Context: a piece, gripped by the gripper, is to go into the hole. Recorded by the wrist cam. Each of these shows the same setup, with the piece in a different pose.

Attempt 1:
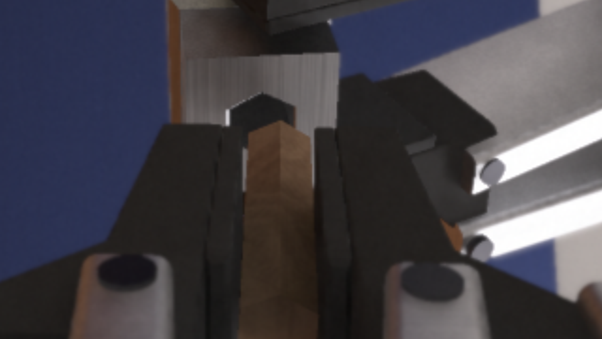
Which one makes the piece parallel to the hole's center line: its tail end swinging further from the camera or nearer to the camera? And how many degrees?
3 deg further

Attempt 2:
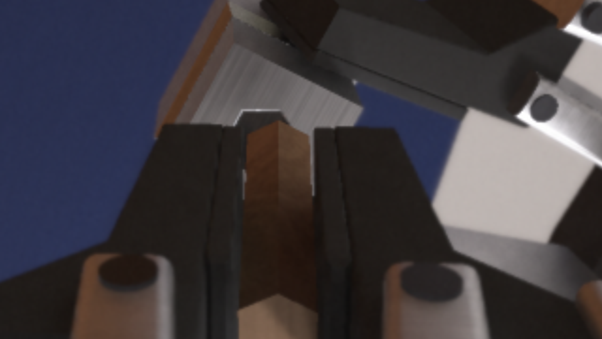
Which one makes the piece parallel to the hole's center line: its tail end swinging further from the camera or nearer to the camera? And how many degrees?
12 deg nearer
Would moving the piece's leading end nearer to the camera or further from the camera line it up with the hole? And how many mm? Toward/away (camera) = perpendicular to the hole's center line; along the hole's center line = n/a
2.6 mm further

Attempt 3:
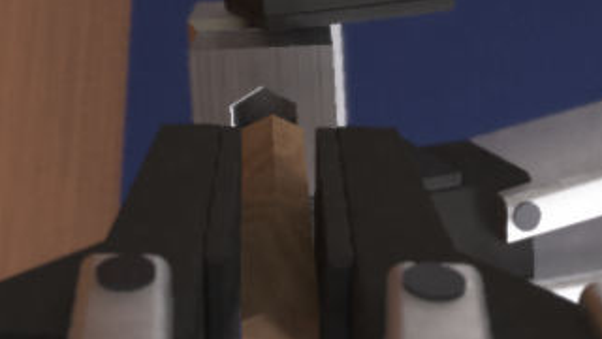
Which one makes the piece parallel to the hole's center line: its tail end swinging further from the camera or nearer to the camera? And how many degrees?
20 deg nearer
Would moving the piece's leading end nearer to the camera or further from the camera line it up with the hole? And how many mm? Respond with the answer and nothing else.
1.2 mm further

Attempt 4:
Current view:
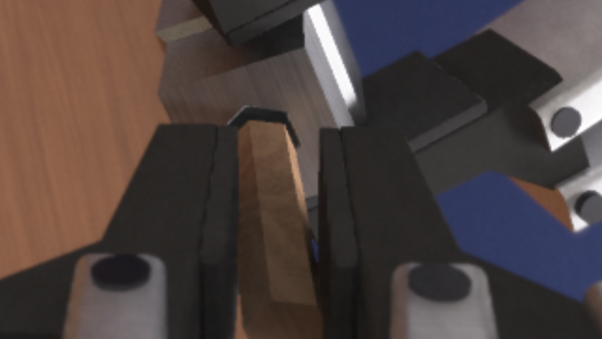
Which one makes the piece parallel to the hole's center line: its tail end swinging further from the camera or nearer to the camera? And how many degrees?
1 deg nearer
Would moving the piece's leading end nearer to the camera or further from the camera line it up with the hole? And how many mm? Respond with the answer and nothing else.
0.1 mm nearer

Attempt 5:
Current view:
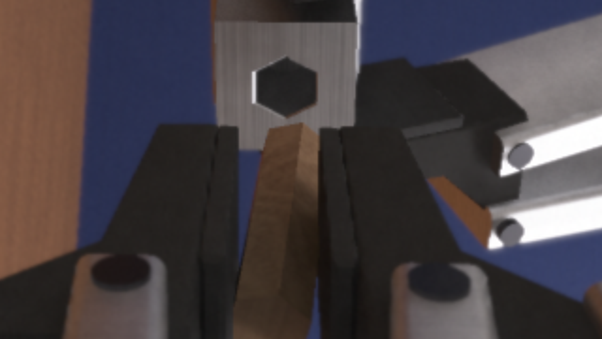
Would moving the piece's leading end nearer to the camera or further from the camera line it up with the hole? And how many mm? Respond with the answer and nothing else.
1.5 mm further

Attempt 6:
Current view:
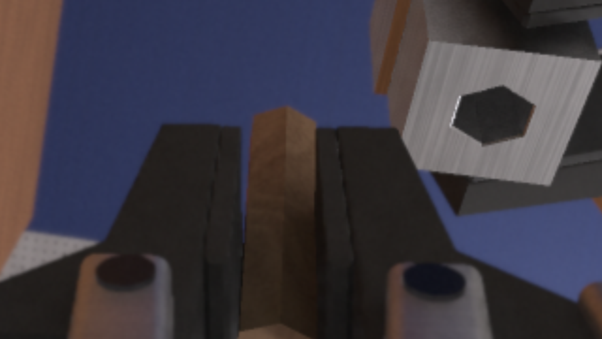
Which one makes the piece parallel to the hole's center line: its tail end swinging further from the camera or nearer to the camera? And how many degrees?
0 deg
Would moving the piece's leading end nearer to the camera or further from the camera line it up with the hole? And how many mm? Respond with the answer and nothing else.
0.6 mm nearer

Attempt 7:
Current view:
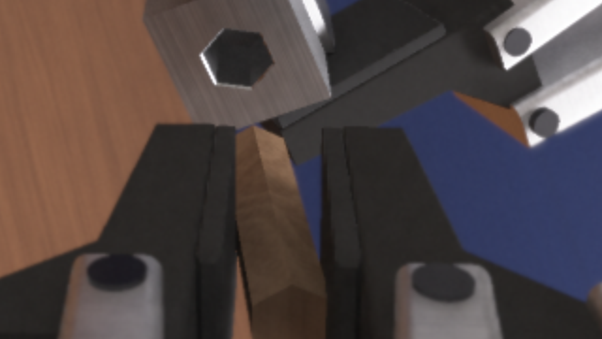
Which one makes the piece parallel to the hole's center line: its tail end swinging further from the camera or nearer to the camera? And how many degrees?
3 deg further
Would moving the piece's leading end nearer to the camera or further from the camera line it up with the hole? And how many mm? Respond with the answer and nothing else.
4.9 mm nearer

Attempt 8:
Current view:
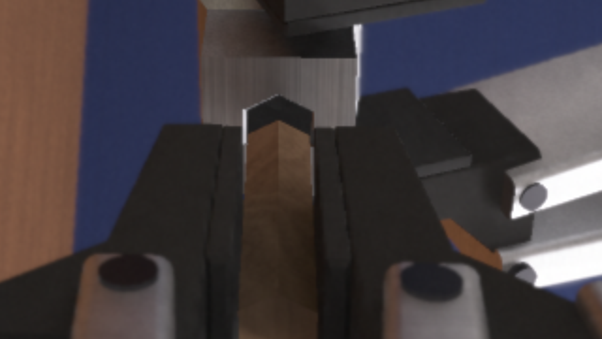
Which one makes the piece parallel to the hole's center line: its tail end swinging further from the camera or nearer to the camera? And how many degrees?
0 deg
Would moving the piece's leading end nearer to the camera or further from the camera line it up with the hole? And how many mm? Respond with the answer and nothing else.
0.0 mm
